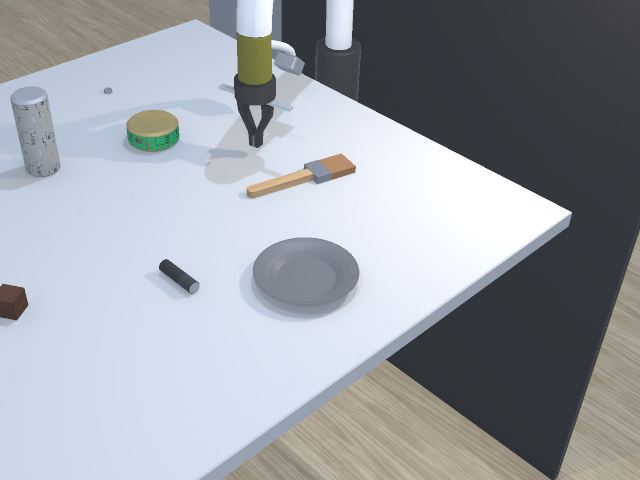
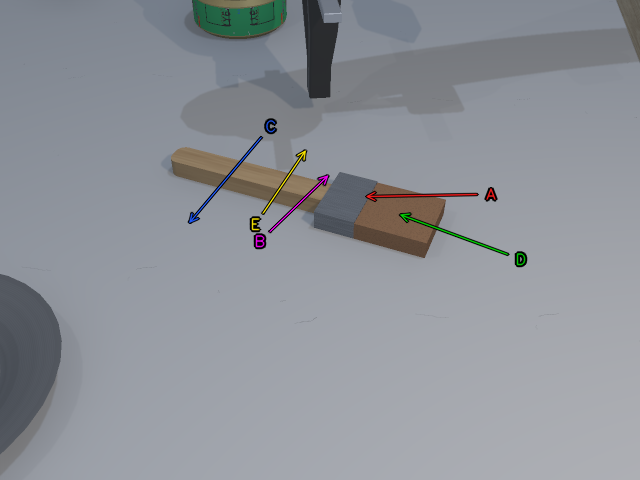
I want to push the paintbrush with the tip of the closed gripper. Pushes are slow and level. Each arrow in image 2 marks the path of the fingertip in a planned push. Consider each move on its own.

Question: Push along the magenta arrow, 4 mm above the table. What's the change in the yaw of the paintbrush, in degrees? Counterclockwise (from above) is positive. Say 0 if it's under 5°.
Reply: -32

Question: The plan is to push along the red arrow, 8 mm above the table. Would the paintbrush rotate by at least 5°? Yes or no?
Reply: Yes

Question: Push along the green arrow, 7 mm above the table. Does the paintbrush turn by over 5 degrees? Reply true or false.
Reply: false
